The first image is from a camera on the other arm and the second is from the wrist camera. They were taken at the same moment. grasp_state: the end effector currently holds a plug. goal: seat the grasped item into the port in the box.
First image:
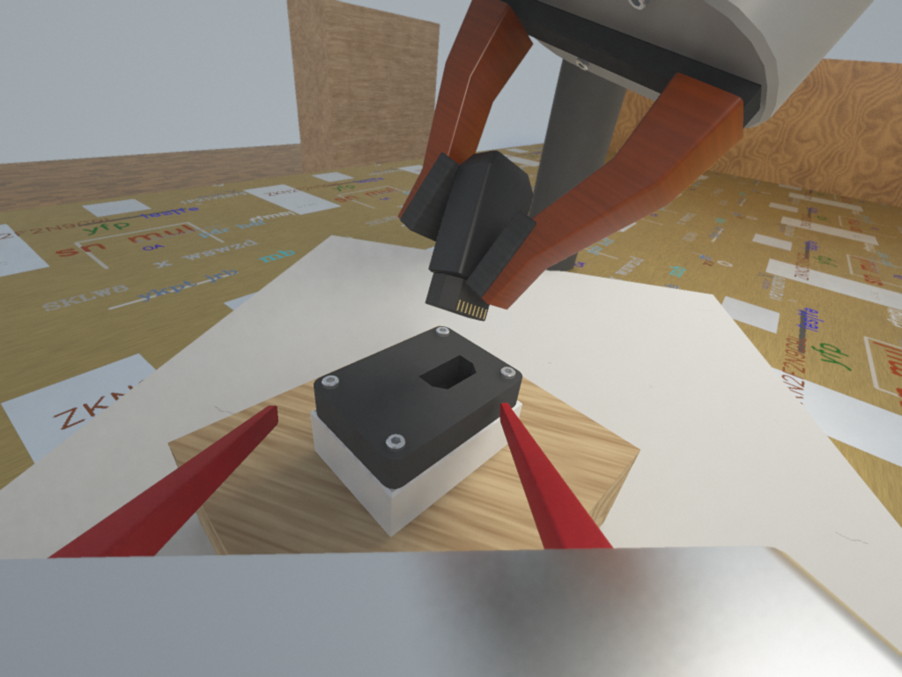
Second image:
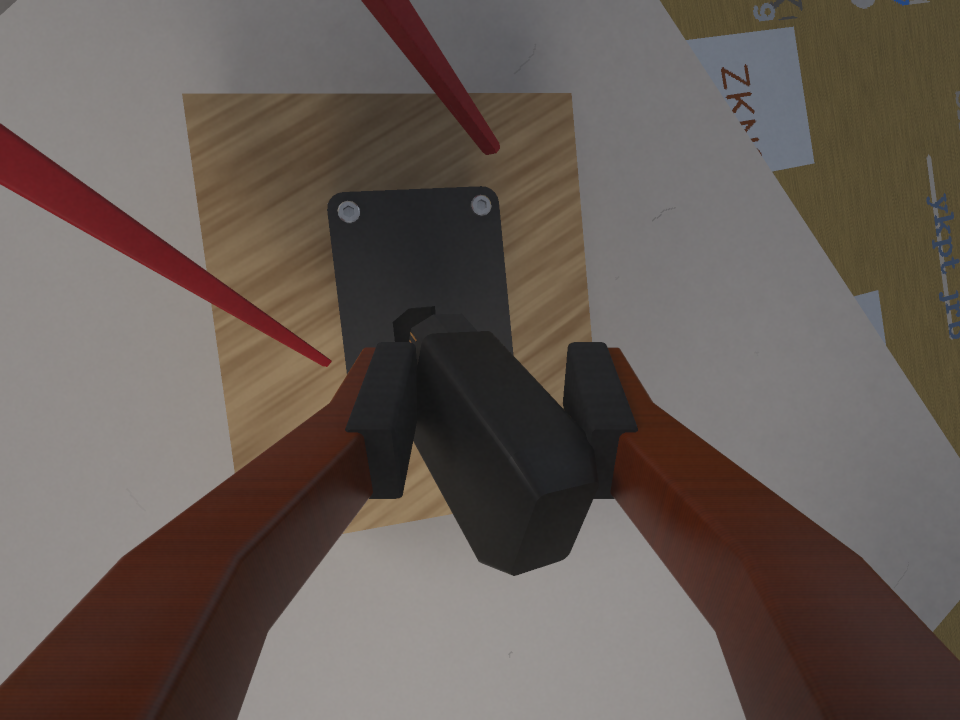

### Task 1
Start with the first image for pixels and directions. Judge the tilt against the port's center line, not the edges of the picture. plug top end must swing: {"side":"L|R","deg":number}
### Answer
{"side":"L","deg":9.1}

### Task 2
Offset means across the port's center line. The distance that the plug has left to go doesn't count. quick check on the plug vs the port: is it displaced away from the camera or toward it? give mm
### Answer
away from the camera, 1.1 mm

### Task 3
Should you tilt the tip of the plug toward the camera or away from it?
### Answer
away
